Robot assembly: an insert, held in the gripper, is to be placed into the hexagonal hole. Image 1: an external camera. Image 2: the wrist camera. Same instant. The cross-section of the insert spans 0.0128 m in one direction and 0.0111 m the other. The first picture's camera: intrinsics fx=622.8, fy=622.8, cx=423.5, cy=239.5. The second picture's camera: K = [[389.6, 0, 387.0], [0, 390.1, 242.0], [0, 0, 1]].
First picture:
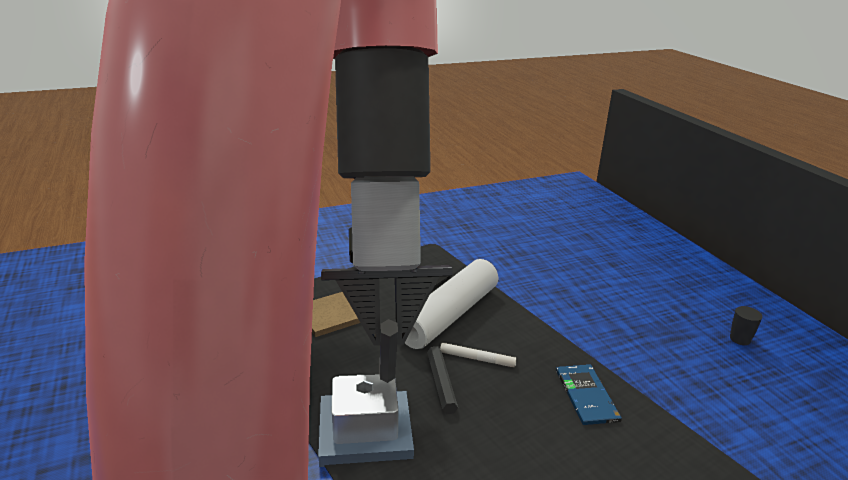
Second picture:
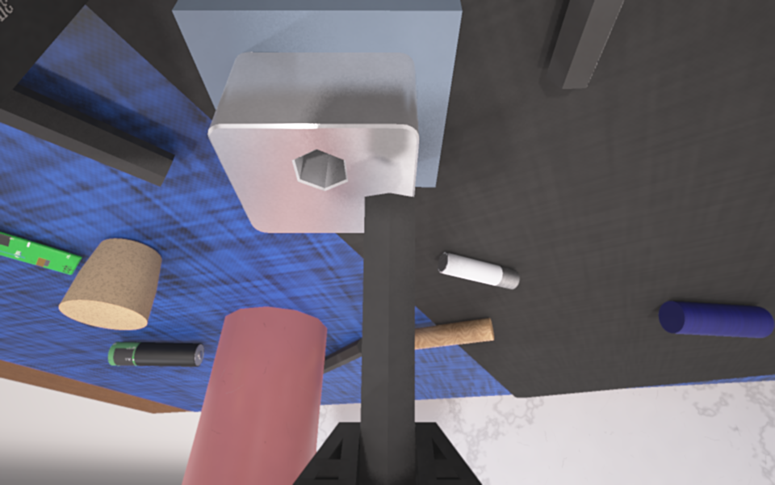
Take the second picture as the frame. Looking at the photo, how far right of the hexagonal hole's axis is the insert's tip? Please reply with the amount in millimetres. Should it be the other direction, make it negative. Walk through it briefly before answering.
Tip at (389, 200), hexagonal hole at (320, 171)
Gap along the axis ≈ 9.9 mm
Pushed straight in, it lands at (389, 168)
Its miss has a component of 68.5 px right
Scale that way ≈ 4.11 px/mm
Offset = 68.5 / 4.11 = 16.7 mm
Answer: 16.7
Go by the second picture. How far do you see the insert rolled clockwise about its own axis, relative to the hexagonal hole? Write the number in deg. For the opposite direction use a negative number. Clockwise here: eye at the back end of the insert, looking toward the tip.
0
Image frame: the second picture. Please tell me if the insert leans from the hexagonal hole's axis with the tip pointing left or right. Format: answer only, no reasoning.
left
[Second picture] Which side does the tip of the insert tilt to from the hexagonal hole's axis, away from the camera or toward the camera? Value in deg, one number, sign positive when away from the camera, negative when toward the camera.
-24
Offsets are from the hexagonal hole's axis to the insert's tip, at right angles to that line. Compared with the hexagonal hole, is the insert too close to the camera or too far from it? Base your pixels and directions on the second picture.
Too close
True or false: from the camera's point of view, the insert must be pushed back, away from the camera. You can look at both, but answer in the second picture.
True
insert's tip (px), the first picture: (387, 374)
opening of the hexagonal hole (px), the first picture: (364, 387)
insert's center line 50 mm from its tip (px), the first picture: (388, 343)
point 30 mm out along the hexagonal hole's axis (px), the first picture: (363, 355)
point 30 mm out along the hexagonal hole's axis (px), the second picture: (306, 279)
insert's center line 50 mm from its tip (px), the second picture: (387, 432)
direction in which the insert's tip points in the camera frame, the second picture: [0.01, -0.99, 0.16]
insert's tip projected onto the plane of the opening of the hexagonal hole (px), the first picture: (387, 385)
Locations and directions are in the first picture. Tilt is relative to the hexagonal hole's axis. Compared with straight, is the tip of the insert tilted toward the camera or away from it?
The tip is tilted 24° away from the camera.
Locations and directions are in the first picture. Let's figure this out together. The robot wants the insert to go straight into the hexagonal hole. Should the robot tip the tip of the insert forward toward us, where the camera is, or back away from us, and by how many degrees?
Forward toward us, 24 degrees.
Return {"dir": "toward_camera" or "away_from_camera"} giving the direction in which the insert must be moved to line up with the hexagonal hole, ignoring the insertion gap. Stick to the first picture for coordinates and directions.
{"dir": "toward_camera"}
